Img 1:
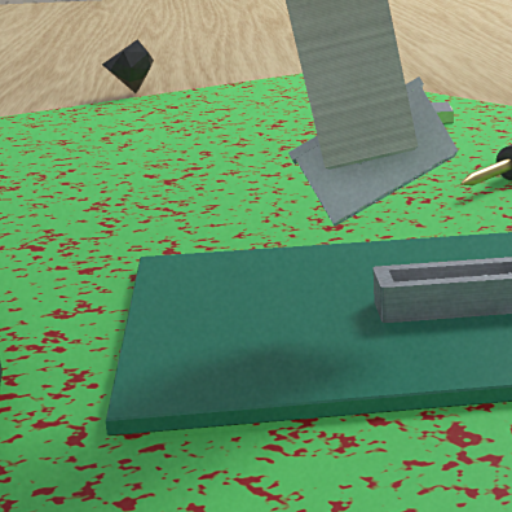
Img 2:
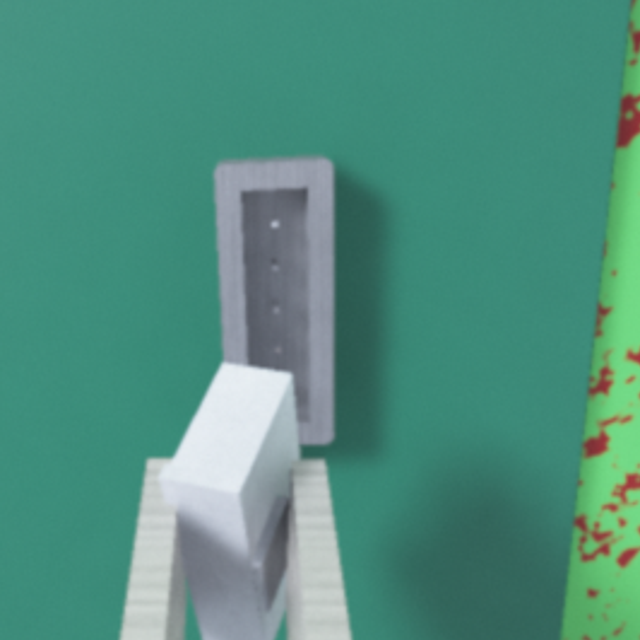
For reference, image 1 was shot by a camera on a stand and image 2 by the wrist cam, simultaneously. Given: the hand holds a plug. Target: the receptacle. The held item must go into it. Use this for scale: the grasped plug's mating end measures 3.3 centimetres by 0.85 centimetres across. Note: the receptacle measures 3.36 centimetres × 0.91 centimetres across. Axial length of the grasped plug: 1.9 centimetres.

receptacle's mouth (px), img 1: (461, 271)
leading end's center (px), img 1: (395, 189)
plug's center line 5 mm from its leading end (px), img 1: (384, 170)
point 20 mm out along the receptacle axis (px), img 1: (460, 188)
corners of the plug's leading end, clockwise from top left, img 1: (333, 224), (458, 151), (455, 156), (334, 226)
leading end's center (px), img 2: (270, 461)
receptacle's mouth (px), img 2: (277, 312)
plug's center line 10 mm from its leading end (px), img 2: (245, 520)
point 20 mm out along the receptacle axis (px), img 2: (282, 348)
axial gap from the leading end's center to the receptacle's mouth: 20.2 mm
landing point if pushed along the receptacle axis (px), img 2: (267, 412)
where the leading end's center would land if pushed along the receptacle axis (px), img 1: (398, 272)

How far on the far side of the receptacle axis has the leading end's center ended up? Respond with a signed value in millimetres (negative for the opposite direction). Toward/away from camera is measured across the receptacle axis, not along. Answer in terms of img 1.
-0.5

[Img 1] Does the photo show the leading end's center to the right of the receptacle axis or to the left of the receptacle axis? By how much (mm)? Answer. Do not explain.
15.0 mm left

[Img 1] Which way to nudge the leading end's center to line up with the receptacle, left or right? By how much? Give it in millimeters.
15.0 mm right

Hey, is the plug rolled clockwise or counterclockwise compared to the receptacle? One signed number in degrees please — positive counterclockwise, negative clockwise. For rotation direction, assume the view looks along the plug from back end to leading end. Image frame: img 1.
-1

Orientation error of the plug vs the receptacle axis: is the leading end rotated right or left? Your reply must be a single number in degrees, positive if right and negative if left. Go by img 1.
+29

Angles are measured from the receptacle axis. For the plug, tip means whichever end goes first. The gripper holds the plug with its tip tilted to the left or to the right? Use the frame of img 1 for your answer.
The tip is tilted to the right.

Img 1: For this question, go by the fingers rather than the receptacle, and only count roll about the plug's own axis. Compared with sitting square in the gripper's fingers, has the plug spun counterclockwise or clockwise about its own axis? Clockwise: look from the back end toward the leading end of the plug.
counterclockwise

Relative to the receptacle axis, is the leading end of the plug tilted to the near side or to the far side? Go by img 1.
near side

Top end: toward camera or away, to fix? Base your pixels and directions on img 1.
toward
